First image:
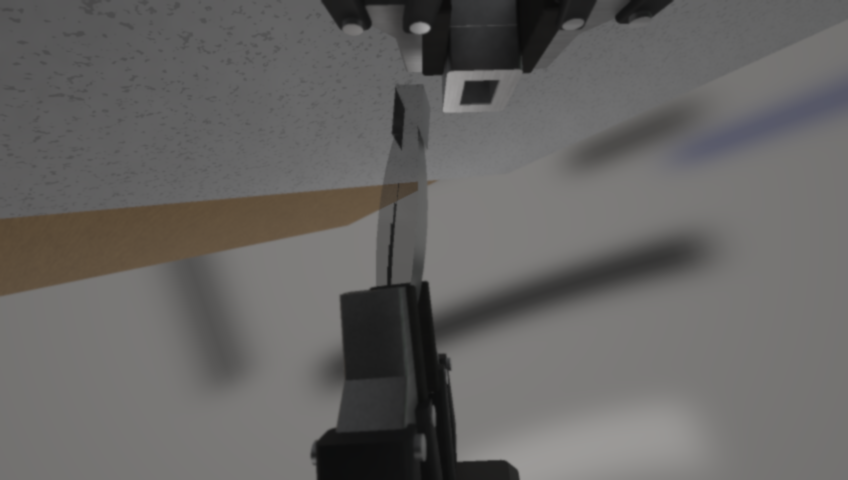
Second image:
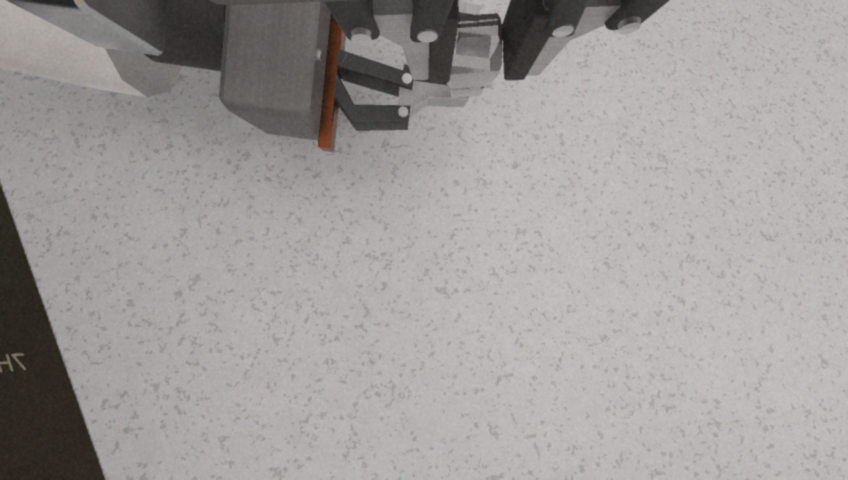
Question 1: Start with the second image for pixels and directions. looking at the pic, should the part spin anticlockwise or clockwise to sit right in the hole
clockwise
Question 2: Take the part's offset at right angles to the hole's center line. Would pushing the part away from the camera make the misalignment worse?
No
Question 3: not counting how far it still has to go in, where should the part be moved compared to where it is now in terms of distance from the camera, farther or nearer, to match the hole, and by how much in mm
farther, 19.2 mm
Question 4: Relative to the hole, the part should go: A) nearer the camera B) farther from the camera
B
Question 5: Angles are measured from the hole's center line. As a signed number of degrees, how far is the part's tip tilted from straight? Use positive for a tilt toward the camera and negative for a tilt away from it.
-5°
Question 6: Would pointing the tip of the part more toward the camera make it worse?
No
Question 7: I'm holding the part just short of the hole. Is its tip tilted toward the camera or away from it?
Away from the camera.
